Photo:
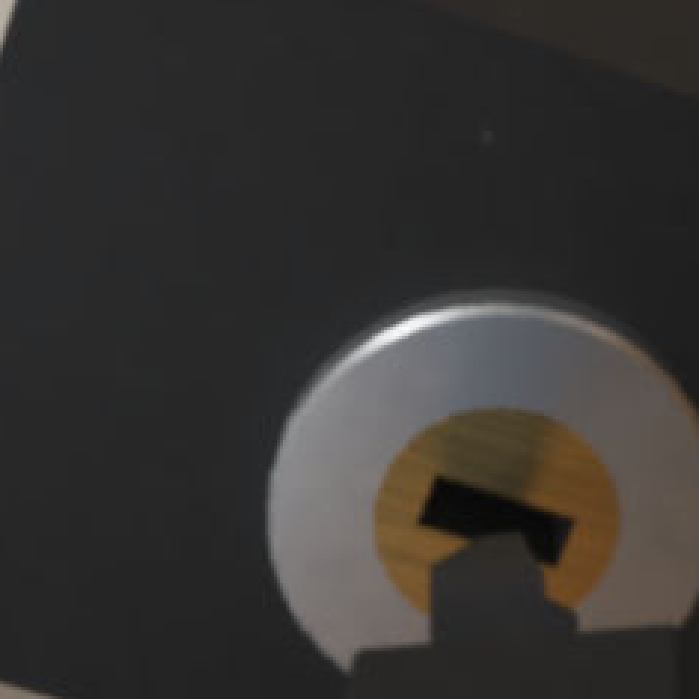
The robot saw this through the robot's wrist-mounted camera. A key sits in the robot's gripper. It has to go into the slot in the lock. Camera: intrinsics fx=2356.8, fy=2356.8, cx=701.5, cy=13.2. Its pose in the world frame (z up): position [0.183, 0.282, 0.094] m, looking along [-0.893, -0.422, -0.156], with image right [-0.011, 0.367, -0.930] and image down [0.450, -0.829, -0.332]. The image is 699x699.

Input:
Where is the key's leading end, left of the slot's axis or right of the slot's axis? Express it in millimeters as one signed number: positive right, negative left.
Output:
0
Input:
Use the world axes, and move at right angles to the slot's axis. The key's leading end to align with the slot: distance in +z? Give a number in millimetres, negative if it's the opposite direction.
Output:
0
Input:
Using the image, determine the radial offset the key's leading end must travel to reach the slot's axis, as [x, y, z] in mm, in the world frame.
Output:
[0.0, 0.0, 0.3]
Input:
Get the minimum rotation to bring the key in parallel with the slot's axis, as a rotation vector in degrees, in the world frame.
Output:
[0, 0, -5]
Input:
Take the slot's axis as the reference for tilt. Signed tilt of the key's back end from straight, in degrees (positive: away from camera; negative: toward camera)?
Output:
-5°
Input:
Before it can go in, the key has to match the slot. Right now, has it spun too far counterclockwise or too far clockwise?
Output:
counterclockwise
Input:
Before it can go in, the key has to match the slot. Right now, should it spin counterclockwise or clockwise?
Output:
clockwise
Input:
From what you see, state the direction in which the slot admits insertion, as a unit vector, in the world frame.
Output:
[-0.97, -0.24, 0.00]
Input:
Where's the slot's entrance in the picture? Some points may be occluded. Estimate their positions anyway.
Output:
x=496, y=521
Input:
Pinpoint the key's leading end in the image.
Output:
x=501, y=555
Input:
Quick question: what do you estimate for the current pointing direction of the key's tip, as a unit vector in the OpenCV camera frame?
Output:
[-0.11, -0.16, 0.98]
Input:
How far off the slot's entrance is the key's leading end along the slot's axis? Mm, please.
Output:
4 mm
